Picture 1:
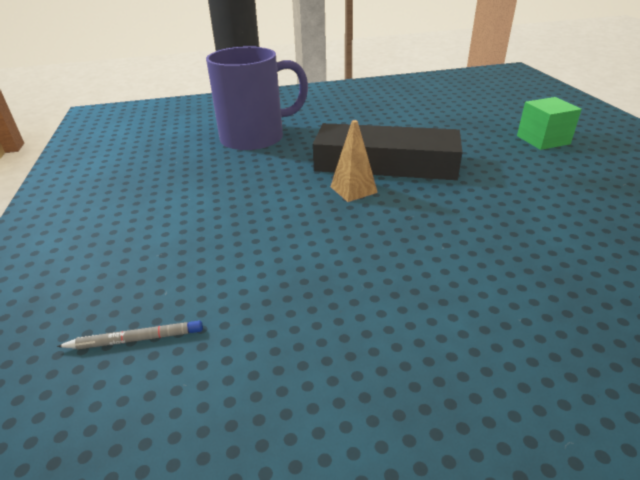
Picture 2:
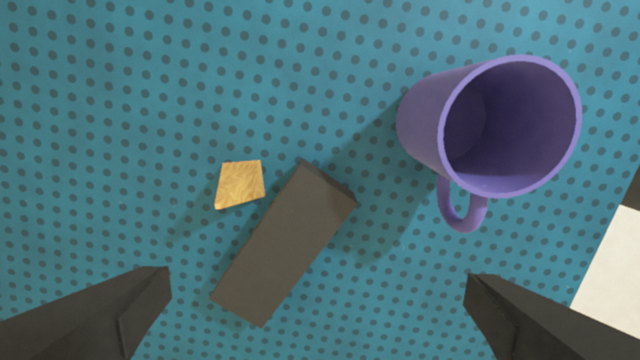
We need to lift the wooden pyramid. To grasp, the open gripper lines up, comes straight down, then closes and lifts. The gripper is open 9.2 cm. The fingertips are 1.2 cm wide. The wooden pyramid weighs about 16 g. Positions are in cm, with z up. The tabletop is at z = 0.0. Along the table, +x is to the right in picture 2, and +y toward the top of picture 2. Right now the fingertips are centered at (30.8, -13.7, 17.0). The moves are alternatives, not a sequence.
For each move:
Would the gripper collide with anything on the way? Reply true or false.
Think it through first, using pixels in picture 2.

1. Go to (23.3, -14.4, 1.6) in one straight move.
Path of the gripper's tip: (317, 285) to (229, 181)
Height above the table: 17.0 cm to 1.6 cm
After 15.6 cm, a finger hits the block at (292, 179).
Answer: true

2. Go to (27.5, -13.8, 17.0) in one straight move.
Path of the gripper's tip: (317, 285) to (212, 288)
Height above the table: 17.0 cm to 17.0 cm
Nothing is in the way.
Answer: false

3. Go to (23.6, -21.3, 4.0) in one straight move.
Path of the gripper's tip: (317, 285) to (230, 272)
Height above the table: 17.0 cm to 4.0 cm
Nothing is in the way.
Answer: false
